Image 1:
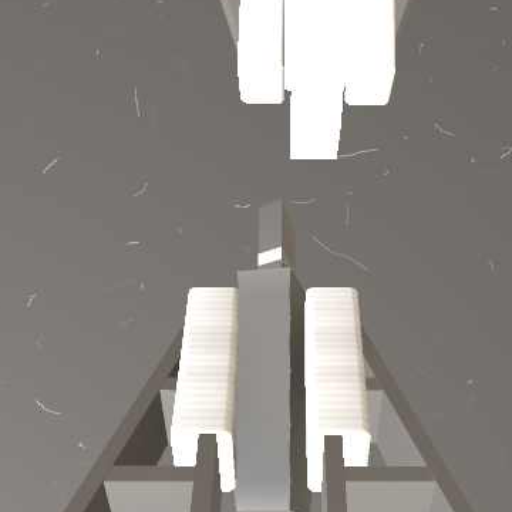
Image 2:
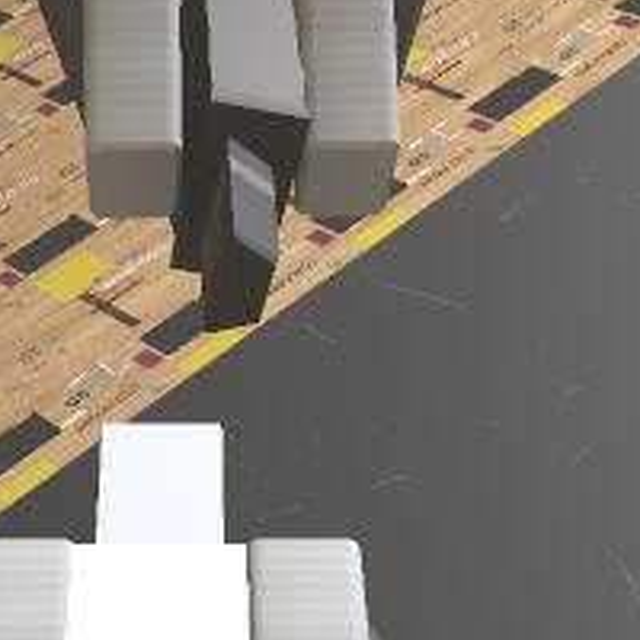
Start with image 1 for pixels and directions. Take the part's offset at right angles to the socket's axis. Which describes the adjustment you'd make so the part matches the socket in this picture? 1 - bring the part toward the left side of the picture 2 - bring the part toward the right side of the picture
2
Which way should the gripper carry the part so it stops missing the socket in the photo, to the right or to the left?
It should carry it to the right.
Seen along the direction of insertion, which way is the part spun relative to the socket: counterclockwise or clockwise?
It's spun counterclockwise.
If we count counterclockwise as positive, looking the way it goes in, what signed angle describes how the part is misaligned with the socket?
12°
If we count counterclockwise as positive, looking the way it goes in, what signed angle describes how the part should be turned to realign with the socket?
-12°
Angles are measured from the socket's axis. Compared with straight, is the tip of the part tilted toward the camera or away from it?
The tip is tilted 3° away from the camera.
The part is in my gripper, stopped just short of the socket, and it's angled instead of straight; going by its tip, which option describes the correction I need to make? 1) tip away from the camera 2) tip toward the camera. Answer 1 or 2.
2
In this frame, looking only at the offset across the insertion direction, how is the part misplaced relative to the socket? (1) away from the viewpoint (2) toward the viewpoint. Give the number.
2
